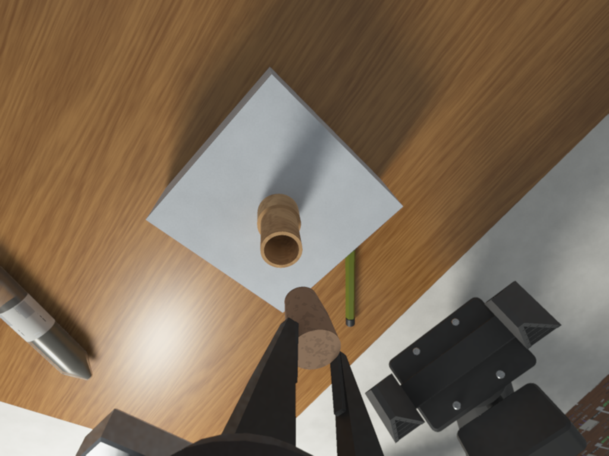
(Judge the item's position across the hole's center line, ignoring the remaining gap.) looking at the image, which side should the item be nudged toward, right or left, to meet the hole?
left

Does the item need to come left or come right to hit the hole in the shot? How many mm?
Left, 6 mm

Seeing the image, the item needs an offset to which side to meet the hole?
The left

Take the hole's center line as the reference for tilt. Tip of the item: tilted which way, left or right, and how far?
5° to the left
